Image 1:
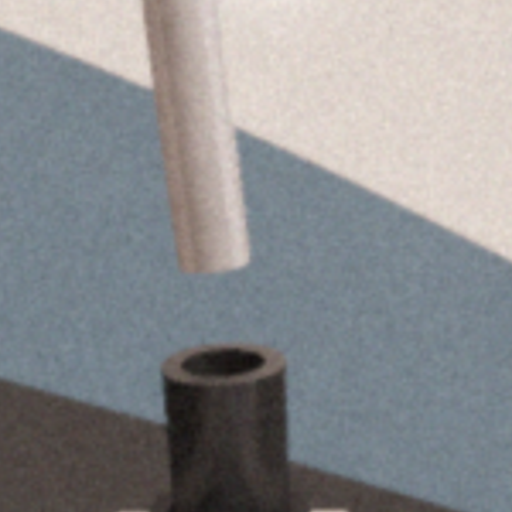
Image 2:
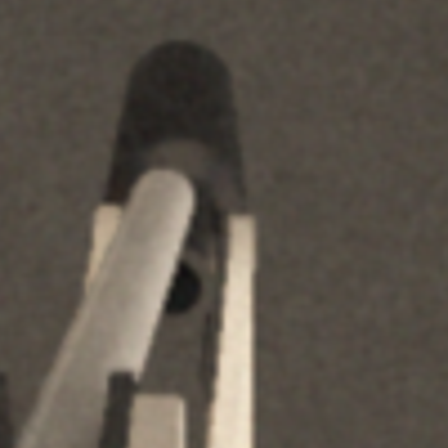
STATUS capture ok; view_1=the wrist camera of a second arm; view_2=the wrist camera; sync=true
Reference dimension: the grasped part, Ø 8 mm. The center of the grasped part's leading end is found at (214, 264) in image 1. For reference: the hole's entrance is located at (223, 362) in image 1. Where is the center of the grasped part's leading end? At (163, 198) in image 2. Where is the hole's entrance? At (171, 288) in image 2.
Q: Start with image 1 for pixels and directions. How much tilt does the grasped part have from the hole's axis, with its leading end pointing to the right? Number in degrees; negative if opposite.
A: 5
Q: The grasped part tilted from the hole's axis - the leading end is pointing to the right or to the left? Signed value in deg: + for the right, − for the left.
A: 5
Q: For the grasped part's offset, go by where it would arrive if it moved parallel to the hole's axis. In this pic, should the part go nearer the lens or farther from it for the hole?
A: Nearer
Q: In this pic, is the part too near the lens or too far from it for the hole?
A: Too far
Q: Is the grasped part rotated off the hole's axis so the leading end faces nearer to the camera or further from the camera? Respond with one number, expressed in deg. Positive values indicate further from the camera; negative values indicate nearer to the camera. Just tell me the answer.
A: -1
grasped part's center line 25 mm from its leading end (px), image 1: (184, 43)
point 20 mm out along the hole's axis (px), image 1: (213, 166)
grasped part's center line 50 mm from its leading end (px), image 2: (108, 339)
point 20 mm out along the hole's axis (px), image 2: (169, 344)
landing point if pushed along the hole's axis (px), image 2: (164, 184)
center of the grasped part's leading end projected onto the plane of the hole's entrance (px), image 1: (217, 318)
